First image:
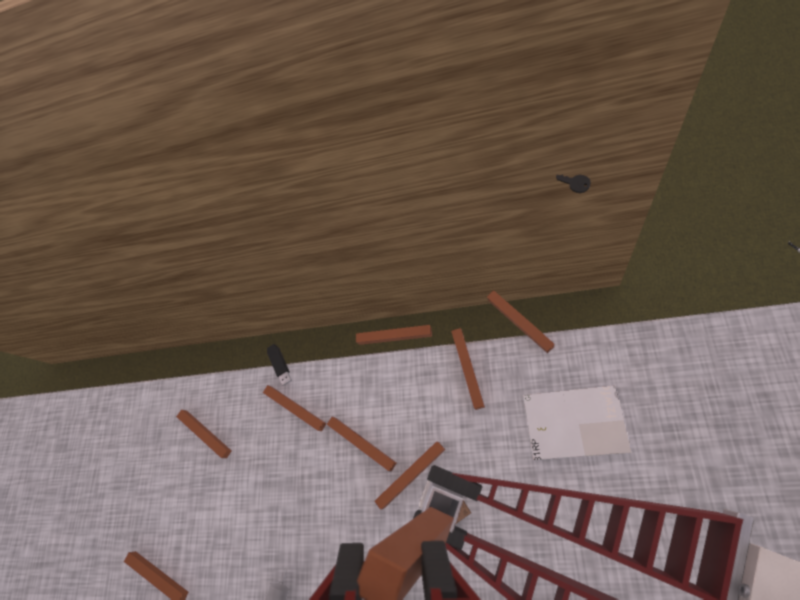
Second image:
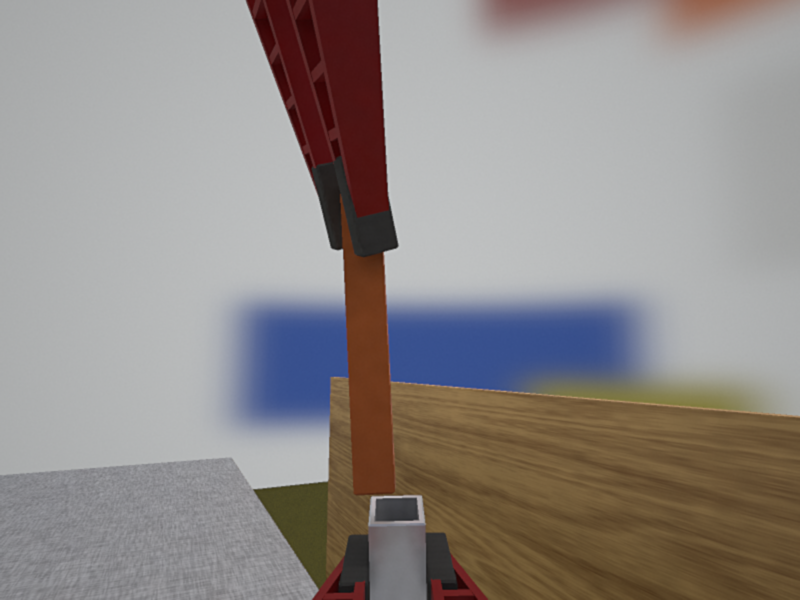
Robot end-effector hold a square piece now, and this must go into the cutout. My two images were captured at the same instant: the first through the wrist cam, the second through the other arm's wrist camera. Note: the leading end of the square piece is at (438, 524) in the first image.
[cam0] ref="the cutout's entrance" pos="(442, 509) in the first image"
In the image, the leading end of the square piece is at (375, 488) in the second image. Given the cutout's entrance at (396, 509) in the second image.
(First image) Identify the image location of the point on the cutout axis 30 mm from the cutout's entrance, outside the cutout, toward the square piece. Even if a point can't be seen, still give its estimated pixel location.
(444, 522)

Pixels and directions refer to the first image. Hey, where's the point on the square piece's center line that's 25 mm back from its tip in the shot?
(426, 535)

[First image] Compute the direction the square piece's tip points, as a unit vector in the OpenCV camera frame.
[0.24, 0.28, 0.93]

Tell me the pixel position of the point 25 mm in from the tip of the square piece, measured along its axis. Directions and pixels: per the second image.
(371, 393)

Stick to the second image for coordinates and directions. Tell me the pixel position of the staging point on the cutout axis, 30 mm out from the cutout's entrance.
(394, 399)

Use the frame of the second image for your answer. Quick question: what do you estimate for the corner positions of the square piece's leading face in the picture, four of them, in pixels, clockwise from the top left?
(359, 484), (393, 482), (392, 493), (356, 495)

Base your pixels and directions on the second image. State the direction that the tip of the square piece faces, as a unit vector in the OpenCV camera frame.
[0.05, 1.00, -0.07]

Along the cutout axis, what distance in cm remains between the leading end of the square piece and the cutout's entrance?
0.58 cm

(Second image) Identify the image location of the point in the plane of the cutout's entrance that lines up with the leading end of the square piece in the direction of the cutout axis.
(376, 509)

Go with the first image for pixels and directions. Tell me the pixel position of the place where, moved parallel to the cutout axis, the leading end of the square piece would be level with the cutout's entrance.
(437, 522)

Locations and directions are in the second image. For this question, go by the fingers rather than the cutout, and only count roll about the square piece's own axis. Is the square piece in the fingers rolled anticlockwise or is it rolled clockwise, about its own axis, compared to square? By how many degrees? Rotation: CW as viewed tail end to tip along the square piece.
24 degrees clockwise

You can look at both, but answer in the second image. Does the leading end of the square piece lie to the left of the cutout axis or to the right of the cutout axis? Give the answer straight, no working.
Left

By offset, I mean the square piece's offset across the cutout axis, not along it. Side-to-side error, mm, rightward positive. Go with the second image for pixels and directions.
-5.5 mm

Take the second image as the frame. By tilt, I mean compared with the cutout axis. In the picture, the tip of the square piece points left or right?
right

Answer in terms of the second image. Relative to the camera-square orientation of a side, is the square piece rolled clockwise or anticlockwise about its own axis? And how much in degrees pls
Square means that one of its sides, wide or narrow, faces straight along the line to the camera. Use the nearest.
4 degrees clockwise

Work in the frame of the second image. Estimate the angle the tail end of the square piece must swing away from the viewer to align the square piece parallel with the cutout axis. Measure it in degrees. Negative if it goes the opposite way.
-10

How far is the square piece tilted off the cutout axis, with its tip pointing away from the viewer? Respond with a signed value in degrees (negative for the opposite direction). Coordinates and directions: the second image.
-10

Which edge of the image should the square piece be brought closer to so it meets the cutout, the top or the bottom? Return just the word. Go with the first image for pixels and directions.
top
